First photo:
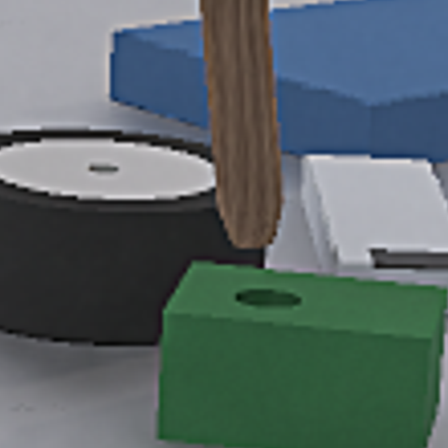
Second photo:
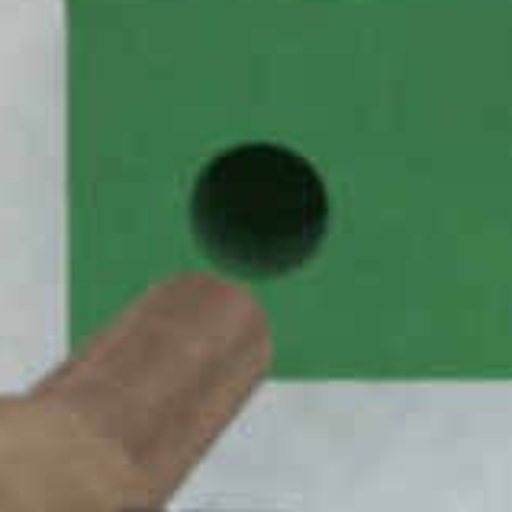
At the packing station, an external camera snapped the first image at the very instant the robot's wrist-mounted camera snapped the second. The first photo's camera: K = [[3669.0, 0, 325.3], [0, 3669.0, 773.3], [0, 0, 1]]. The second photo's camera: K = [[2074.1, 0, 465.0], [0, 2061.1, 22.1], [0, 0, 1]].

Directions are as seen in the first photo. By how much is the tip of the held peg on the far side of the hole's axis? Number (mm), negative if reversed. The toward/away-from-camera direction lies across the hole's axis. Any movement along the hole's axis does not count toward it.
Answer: -5.3
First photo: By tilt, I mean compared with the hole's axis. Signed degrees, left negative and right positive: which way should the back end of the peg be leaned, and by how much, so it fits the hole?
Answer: +8°
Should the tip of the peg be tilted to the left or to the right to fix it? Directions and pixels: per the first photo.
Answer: The tip should be tilted to the left.
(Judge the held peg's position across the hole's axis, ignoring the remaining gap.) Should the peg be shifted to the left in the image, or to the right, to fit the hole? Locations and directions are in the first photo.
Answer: It should be shifted to the right.
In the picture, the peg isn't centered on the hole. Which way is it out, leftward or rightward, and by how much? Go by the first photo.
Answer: Leftward, 2.5 mm
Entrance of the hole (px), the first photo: (268, 298)
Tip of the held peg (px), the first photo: (254, 242)
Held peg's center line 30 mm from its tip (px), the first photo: (236, 28)
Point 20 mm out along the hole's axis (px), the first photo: (277, 160)
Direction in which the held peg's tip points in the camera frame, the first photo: [0.07, 0.92, 0.39]
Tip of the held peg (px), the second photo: (219, 322)
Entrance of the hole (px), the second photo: (259, 211)
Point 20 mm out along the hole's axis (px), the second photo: (234, 271)
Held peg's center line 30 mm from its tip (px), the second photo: (79, 466)
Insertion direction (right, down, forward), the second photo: [-0.03, -0.09, 1.00]
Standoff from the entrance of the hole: 9.4 mm
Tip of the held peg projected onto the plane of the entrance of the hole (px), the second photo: (232, 290)
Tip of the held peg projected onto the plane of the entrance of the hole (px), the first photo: (249, 307)
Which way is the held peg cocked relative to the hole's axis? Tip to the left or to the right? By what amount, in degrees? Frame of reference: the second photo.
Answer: Right, 8°
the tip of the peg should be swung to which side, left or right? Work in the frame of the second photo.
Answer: left
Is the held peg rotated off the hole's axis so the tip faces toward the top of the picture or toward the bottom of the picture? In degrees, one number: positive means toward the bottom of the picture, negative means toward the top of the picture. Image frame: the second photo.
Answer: -1
